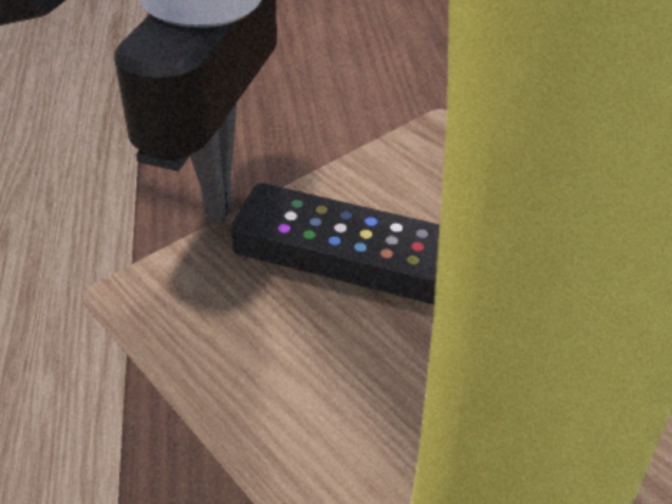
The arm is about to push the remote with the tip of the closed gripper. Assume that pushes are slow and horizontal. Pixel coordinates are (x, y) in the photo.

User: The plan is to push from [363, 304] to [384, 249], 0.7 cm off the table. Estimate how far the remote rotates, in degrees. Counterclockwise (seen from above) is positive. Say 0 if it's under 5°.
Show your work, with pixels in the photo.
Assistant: In the photo, it goes mostly up.
The center of mass is at [383, 250].
The push's line passes through the center of mass.
Pushing up, through the center of mass, slides it with almost no turn.
Answer: 0
